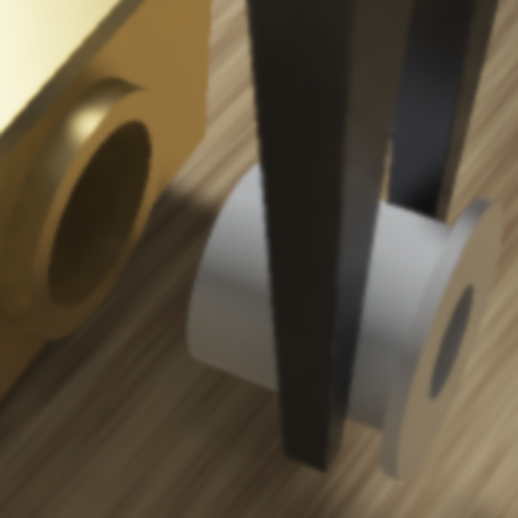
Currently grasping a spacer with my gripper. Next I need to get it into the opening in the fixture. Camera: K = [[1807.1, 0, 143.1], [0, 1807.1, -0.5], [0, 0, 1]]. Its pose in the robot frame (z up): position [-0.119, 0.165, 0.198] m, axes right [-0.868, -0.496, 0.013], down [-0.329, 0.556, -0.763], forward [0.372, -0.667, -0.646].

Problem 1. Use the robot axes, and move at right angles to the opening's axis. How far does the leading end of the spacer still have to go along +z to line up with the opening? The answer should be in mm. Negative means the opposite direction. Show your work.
Move down in the image ≈ 1.3 mm, along [0.00, 0.78, -0.63]
Move farther from the camera ≈ 0.7 mm, along [0.00, -0.63, -0.78]
z: 1.3 × -0.63 + 0.7 × -0.78 = -1.4 mm
Answer: -1.4

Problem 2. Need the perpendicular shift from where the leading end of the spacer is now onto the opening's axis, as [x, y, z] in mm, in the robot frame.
[0.0, 0.6, -1.4]

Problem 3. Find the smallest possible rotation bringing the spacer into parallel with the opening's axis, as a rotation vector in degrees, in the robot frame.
[0, -2, -2]

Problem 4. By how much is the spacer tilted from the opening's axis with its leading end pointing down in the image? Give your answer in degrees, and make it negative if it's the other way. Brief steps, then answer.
Leading end at (233, 260)
20 mm back along its center line: (386, 317)
If it were straight, that would be at (383, 325)
The difference has a component of 8.1 px up in the image
At about 8.51 px/mm, that's 8.1 / 8.51 = 1.0 mm
Its rear end leans asin(1.0 / 20) = 3° that way, so its leading end points down in the image
Answer: 3
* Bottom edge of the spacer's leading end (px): (197, 359)
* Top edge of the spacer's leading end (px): (269, 163)
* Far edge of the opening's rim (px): (132, 228)
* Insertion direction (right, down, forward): [-0.87, -0.33, 0.37]
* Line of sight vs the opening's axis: 70°
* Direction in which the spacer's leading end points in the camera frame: [-0.89, -0.29, 0.37]
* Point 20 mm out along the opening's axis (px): (242, 276)
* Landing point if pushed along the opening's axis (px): (104, 204)
